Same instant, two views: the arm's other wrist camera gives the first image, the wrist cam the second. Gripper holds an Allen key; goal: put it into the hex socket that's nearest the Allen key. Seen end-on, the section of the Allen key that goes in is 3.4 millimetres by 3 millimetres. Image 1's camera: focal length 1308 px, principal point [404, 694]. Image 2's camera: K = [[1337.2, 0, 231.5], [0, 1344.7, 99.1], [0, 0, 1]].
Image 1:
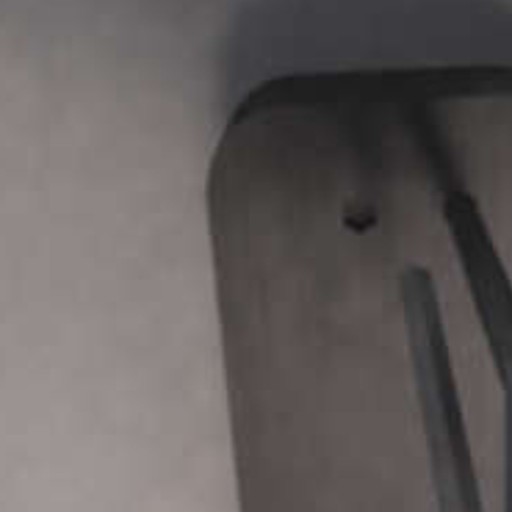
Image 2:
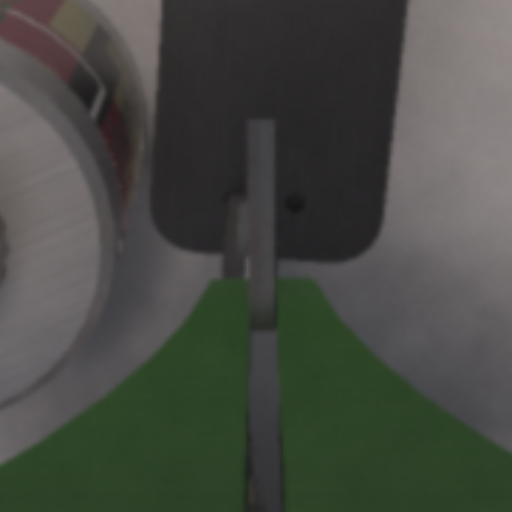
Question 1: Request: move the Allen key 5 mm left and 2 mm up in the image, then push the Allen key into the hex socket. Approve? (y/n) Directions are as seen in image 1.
No. Swing the Allen key's back end 3.0° left and 14.3° up in the image, pivoting on its tip. Turn it 5.0° clockwise, as seen from its back end. Then make that move, and push it straight in.
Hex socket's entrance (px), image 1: [359, 214]
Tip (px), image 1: [415, 280]
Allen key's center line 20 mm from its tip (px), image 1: [439, 401]
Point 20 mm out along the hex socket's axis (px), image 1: [362, 258]
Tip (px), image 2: [270, 239]
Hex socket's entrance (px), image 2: [295, 203]
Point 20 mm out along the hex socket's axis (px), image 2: [298, 246]
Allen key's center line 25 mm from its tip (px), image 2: [267, 263]
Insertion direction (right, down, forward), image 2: [0.02, -0.28, 0.96]
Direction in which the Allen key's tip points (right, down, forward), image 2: [0.04, -0.03, 1.00]
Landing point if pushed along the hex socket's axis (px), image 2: [269, 192]
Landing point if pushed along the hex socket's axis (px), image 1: [405, 229]
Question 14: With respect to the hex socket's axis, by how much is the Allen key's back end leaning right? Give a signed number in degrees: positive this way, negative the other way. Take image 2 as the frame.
-0.6
